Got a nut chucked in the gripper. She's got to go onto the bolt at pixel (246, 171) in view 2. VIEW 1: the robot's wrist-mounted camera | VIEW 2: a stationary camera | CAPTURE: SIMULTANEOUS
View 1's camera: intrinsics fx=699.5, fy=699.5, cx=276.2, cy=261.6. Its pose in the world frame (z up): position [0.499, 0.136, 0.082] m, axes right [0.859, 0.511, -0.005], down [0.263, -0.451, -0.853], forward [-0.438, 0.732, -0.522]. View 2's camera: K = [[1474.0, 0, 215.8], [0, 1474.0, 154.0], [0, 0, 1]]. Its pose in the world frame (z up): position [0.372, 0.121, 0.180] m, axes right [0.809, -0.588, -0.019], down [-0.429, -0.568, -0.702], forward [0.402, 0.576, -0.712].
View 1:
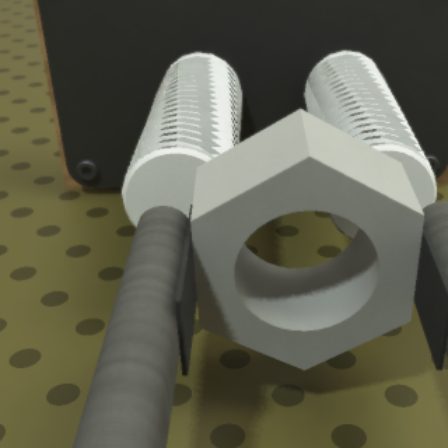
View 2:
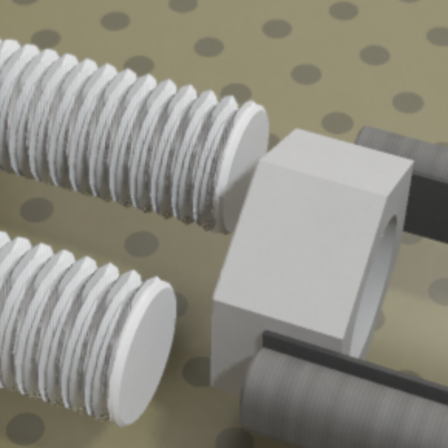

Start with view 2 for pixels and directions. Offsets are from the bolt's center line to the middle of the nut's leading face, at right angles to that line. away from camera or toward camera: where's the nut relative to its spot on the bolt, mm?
toward camera, 10 mm
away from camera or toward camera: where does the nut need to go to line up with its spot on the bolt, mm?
away from camera, 10 mm
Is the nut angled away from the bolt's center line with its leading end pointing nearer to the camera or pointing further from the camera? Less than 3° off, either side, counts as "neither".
neither
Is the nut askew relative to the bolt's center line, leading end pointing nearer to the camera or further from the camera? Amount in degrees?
nearer, 2°
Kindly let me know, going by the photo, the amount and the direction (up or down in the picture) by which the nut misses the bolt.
Down, 11 mm
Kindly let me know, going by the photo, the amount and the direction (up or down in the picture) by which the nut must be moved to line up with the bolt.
Up, 11 mm
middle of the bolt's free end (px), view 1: (381, 199)
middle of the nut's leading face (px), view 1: (298, 215)
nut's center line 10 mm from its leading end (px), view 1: (303, 248)
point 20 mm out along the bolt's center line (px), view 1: (402, 259)
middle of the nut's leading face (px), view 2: (253, 254)
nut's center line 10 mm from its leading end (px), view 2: (323, 275)
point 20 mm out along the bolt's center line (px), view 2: (380, 207)
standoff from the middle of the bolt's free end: 7 mm
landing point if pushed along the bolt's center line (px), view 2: (207, 241)
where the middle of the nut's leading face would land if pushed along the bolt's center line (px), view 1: (296, 197)
